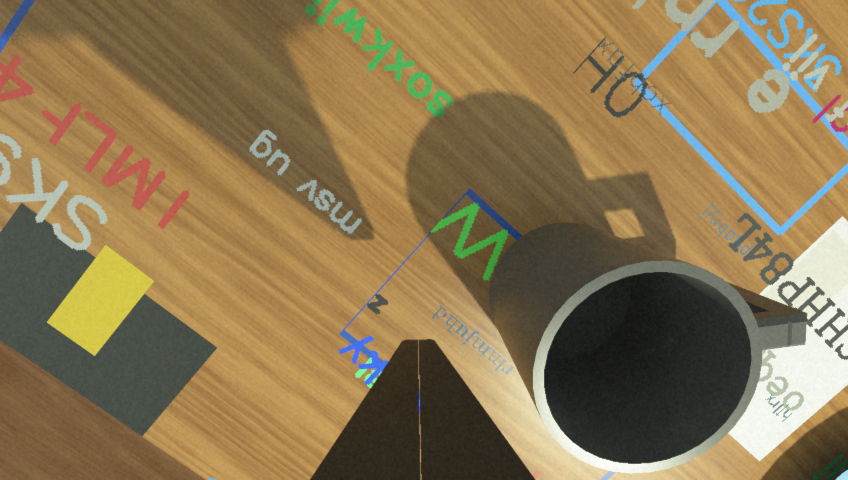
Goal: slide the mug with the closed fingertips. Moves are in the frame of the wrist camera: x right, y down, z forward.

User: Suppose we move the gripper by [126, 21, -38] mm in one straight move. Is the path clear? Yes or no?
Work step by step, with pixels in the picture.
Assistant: Path of the gripper's tip: [418, 343] to [846, 448]
Height above the table: 48 mm to 92 mm
After 30 mm, a finger hits the mug at [534, 387].
Answer: No

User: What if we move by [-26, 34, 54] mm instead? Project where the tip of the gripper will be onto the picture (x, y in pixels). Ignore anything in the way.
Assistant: [370, 382]

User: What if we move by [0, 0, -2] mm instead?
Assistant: [418, 345]
